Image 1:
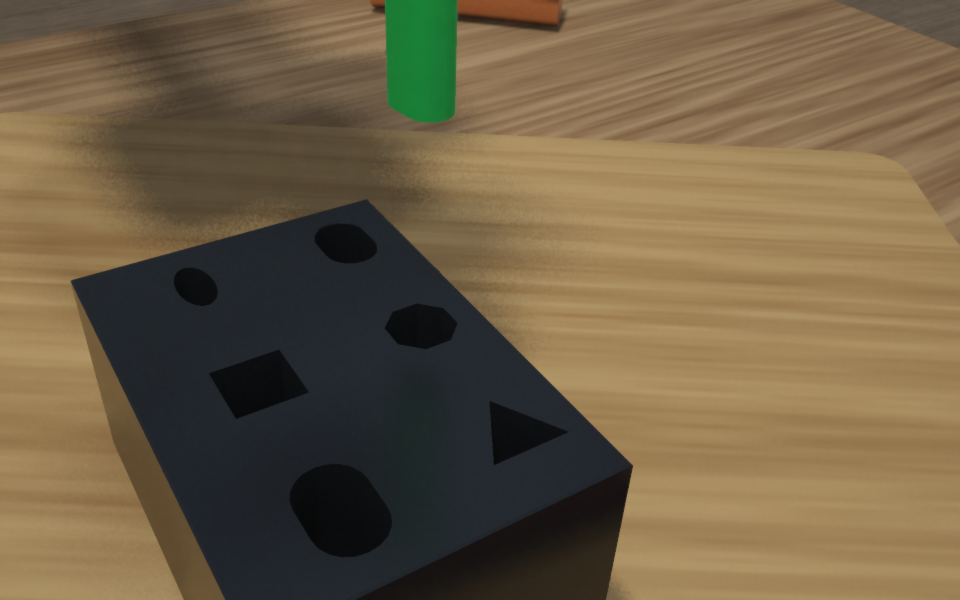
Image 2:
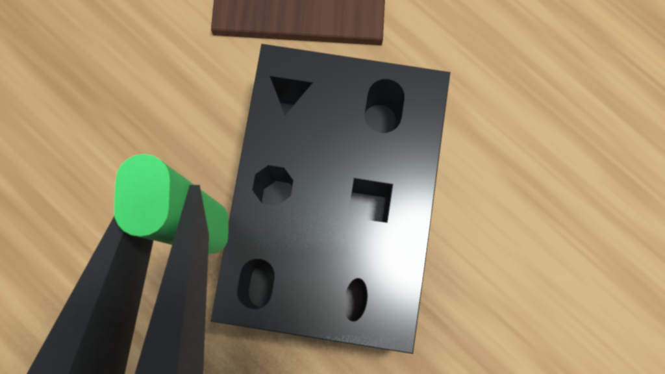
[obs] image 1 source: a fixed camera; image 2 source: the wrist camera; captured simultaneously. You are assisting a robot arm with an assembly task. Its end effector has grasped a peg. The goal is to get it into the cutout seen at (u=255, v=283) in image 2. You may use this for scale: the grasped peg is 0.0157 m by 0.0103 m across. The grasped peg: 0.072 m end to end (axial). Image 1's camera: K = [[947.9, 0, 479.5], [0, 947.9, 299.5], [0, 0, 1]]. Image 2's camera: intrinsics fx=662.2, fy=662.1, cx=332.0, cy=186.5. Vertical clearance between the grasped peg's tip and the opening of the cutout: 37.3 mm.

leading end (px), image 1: (421, 106)
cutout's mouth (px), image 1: (345, 242)
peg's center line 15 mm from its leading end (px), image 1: (421, 34)
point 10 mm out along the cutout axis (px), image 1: (343, 204)
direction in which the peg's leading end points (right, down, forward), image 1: [-0.03, 0.81, 0.59]
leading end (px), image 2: (210, 227)
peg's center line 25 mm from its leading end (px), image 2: (193, 219)
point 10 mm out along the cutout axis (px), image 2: (252, 283)
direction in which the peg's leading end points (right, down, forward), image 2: [0.00, 0.15, 0.99]
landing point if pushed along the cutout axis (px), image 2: (229, 238)
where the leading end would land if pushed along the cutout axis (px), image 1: (420, 258)
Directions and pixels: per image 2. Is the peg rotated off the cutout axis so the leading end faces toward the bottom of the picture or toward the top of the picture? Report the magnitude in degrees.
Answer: up, 1.0 degrees
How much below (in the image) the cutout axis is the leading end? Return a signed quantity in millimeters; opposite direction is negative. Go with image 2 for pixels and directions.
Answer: -15.7
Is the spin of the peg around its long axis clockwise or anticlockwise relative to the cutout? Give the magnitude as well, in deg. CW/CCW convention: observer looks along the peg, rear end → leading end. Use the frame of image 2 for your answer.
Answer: anticlockwise, 8.9 degrees
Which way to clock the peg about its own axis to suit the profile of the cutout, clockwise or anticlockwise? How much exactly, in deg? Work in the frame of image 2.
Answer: clockwise, 8.9 degrees
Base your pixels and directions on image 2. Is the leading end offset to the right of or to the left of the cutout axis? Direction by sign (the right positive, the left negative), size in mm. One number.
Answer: -9.5
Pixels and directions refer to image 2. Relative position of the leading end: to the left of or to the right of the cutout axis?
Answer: left
